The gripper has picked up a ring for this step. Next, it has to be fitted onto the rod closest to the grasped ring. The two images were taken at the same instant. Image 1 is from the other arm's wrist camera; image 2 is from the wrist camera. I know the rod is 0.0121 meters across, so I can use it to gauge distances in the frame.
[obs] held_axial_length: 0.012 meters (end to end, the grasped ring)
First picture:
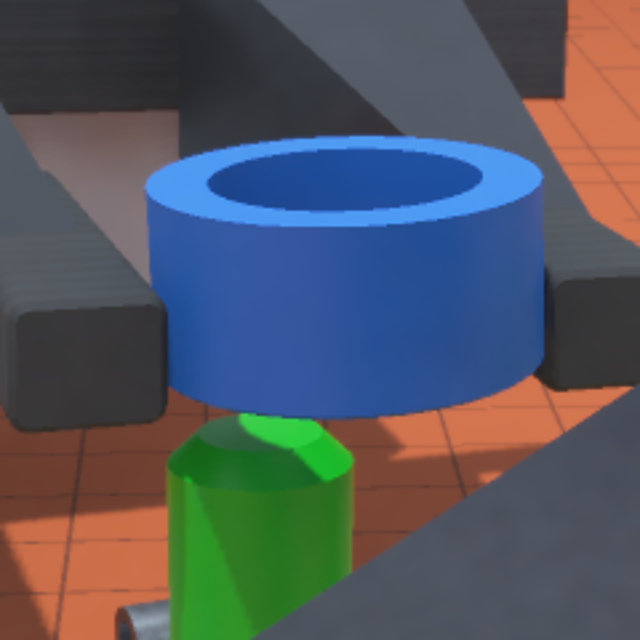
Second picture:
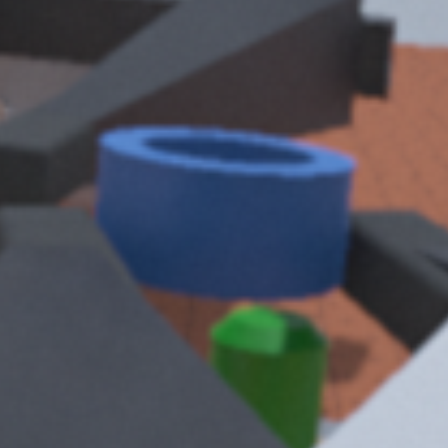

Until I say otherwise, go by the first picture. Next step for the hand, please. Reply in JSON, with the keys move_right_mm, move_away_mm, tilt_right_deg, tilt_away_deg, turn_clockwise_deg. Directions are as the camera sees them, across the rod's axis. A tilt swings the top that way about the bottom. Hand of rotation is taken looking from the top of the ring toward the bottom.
{"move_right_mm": -6.0, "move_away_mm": -1.1, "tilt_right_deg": 2, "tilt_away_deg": 1, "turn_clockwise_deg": 0}
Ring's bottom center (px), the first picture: (351, 359)
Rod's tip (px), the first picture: (260, 431)
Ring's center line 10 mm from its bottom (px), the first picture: (346, 212)
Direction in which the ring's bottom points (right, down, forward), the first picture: [0.00, 0.96, 0.27]
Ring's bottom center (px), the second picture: (216, 270)
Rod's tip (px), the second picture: (271, 316)
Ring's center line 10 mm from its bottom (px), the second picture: (226, 172)
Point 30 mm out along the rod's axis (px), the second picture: (291, 19)
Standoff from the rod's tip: 4.6 mm
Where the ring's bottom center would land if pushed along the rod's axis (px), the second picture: (213, 315)
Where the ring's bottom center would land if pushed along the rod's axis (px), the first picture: (351, 425)

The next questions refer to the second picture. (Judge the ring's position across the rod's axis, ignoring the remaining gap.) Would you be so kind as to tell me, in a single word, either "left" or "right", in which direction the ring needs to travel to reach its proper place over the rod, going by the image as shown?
right

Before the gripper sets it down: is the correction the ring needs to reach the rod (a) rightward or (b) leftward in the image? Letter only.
a
